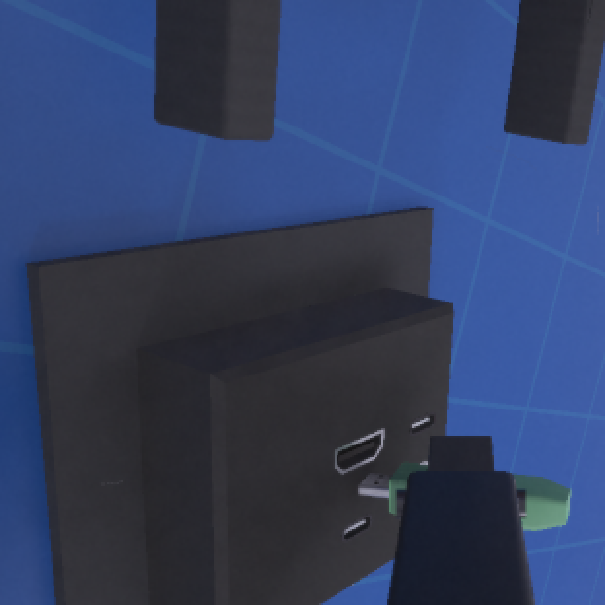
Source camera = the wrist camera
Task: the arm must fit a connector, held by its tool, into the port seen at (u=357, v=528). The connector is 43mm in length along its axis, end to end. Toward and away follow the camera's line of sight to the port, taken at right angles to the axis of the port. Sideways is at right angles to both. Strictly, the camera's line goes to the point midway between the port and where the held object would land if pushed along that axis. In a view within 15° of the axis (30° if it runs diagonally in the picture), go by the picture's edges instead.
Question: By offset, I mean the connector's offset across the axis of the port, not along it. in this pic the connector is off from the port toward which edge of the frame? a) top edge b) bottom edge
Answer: a
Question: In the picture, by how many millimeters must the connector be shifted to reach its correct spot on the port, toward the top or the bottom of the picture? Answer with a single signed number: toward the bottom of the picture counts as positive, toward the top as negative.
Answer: +9.2 mm
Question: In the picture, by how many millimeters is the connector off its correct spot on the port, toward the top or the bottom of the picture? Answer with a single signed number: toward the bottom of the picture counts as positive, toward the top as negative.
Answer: -9.2 mm
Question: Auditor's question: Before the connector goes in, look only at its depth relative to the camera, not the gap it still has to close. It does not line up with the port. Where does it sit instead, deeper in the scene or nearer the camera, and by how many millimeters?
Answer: Nearer the camera, 6.2 mm
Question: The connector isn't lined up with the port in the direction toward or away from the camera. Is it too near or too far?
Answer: Too near
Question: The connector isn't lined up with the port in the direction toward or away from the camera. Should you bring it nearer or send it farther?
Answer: Farther
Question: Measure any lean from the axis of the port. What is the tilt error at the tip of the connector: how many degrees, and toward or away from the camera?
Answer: 17° toward the camera
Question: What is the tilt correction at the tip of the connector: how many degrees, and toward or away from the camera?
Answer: 17° away from the camera
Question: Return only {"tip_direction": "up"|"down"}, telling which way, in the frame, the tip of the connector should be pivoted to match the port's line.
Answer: {"tip_direction": "up"}
